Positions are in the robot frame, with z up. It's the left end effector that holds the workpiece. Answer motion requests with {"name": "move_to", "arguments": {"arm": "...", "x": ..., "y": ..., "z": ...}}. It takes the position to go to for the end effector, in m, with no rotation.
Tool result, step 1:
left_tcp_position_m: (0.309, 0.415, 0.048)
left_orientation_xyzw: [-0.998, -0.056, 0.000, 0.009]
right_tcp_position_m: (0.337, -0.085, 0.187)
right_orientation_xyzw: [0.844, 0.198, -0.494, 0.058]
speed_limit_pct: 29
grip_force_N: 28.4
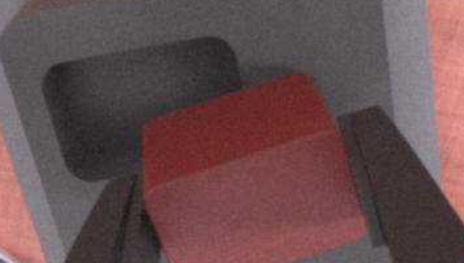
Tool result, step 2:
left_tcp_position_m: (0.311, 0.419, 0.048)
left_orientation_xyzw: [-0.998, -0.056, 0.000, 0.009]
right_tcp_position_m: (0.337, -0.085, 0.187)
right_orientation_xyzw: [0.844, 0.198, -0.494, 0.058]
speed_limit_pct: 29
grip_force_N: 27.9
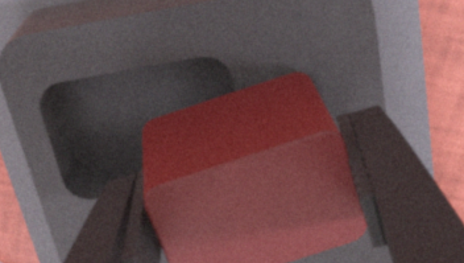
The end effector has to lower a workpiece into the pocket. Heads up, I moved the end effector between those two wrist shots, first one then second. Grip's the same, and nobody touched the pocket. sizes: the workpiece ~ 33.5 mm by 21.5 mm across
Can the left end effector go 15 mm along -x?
{"name": "move_to", "arguments": {"arm": "left", "x": 0.296, "y": 0.419, "z": 0.048}}

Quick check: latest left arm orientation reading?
[-0.998, -0.056, 0.000, 0.009]

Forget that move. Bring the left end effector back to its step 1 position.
{"name": "move_to", "arguments": {"arm": "left", "x": 0.309, "y": 0.415, "z": 0.048}}
